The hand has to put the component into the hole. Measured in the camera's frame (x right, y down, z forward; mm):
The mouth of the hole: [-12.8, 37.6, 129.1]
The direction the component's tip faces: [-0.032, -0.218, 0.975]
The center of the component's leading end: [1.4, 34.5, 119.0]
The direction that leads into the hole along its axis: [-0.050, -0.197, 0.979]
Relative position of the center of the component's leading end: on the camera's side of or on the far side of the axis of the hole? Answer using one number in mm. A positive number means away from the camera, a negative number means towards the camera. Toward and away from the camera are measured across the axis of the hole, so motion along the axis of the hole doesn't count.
-5.0
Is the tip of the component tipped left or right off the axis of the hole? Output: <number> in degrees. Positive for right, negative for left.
+1.0
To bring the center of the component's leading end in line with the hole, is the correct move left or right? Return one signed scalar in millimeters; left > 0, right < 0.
+13.7
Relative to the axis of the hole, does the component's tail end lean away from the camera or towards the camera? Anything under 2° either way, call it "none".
none
